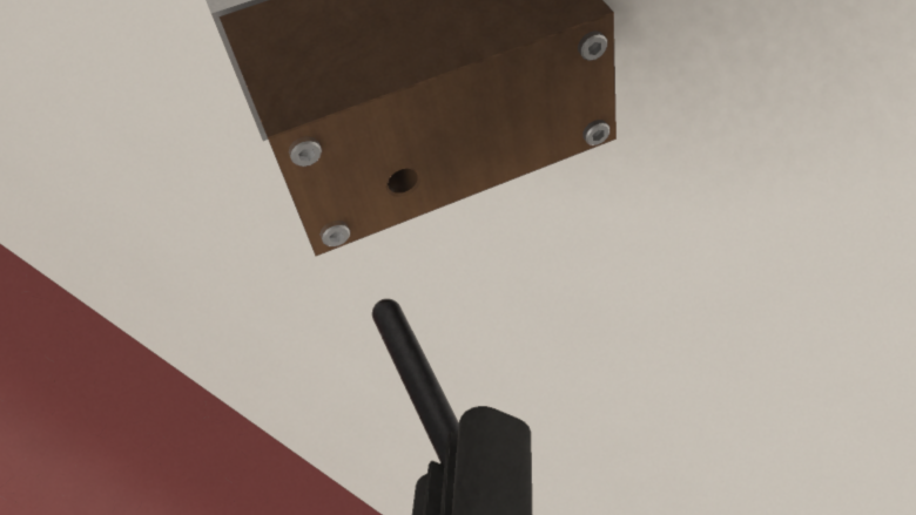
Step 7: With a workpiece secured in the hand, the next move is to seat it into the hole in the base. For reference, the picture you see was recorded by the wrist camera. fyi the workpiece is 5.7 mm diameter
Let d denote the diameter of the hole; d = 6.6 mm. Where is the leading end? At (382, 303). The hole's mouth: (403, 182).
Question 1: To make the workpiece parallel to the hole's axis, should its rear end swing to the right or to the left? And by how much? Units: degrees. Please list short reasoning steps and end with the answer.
Leading end at (382, 303)
30 mm back along its center line: (442, 426)
If it were straight, that would be at (438, 429)
The difference has a component of 4.2 px to the right
At about 5.99 px/mm, that's 4.2 / 5.99 = 0.7 mm
Its rear end leans asin(0.7 / 30) = 1° that way, so its leading end points to the left
Answer: Left, 1 degree
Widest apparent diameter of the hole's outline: 32 px
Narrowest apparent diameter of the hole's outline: 22 px
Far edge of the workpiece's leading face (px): (384, 307)
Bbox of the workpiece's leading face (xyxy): [375, 298, 388, 308]

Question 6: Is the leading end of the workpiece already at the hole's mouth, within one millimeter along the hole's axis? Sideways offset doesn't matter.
No
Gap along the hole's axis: 26.6 mm
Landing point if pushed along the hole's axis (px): (340, 211)
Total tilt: 1 degree
